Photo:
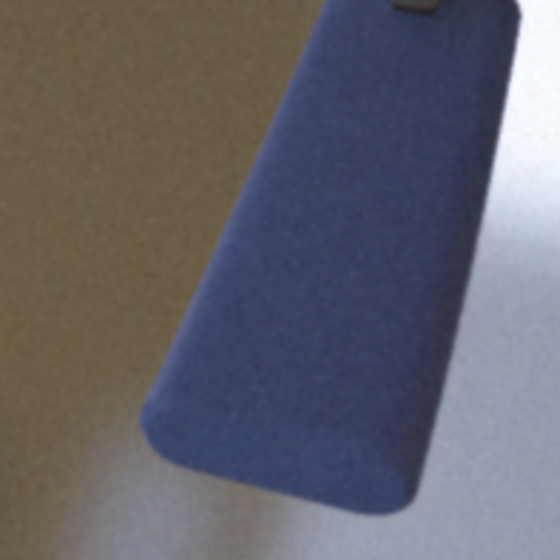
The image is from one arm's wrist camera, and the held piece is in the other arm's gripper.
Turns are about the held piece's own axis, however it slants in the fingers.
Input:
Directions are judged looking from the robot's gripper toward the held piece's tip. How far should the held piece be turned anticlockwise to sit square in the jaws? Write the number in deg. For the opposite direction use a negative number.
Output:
-6.4
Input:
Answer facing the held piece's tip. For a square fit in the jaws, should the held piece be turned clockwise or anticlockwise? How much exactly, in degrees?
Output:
anticlockwise, 6.4°
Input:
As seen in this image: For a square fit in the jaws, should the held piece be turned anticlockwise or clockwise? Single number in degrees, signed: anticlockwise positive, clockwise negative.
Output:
6.4
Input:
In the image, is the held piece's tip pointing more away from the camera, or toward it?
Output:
toward
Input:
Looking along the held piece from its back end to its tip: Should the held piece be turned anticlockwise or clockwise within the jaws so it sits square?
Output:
clockwise
